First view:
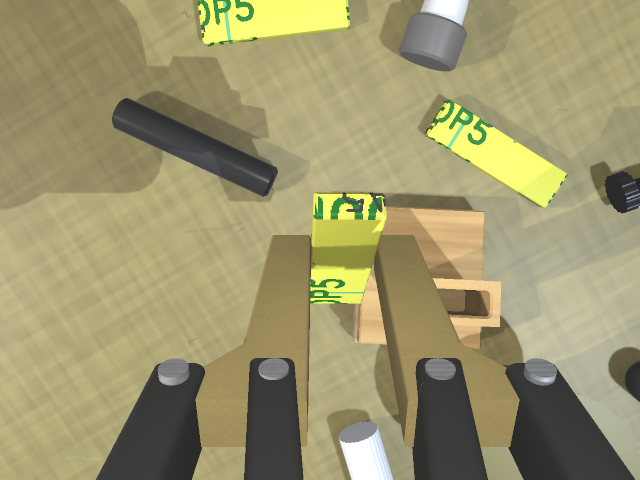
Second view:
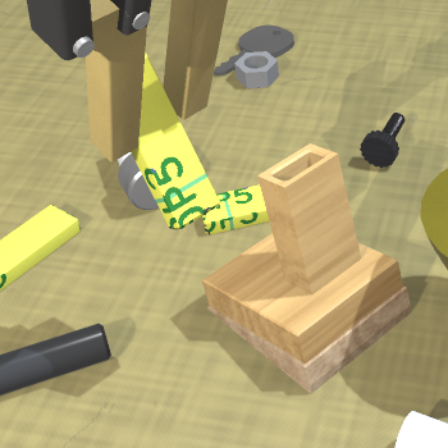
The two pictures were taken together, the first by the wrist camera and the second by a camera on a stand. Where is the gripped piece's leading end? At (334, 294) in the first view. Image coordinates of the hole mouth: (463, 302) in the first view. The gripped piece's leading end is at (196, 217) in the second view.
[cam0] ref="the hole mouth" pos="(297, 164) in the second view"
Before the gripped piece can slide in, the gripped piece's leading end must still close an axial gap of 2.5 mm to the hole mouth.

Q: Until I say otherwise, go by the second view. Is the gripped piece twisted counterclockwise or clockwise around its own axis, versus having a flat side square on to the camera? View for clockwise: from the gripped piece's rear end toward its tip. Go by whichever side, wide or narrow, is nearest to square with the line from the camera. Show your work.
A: Across its tip, its midline runs from (177, 229) to (214, 206)
Square to the camera, that would run from (174, 229) to (218, 206)
So it's rolled about 26° counterclockwise
Answer: Counterclockwise
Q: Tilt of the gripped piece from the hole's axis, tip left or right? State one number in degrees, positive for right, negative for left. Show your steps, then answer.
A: Tip at (196, 217)
30 mm back along its center line: (147, 120)
If it were straight, that would be at (167, 123)
The difference has a component of 21.1 px left
At about 3.82 px/mm, that's 21.1 / 3.82 = 5.5 mm
Its rear end leans asin(5.5 / 30) = 11° that way, so its tip points right
Answer: +11
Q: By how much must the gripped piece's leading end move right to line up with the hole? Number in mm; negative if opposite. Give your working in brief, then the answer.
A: Tip at (196, 217), hole at (297, 164)
Gap along the axis ≈ 2.5 mm
Pushed straight in, it lands at (198, 225)
Its miss has a component of 111.3 px left
Scale that way ≈ 3.52 px/mm
Offset = 111.3 / 3.52 = 31.6 mm
Answer: +31.6
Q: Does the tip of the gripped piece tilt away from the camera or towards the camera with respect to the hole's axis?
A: Towards
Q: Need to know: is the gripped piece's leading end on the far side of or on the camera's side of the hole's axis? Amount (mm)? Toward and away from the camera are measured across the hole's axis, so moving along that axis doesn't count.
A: Camera's side, 18.1 mm
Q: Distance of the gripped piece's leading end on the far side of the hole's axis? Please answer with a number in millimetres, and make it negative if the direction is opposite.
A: -18.1
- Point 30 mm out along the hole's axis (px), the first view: (495, 306)
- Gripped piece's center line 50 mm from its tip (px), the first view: (349, 207)
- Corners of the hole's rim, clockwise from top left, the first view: (435, 288), (491, 291), (490, 316), (434, 314)
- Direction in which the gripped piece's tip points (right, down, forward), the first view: [-0.03, 0.43, 0.90]
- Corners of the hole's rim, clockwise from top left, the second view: (270, 173), (309, 149), (325, 155), (285, 180)
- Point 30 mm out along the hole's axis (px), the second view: (275, 74)
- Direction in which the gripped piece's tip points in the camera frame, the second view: [0.42, 0.90, 0.15]
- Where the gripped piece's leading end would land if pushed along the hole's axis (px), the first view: (334, 293)
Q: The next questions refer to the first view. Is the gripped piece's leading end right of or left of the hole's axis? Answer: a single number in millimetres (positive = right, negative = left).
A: -36.4
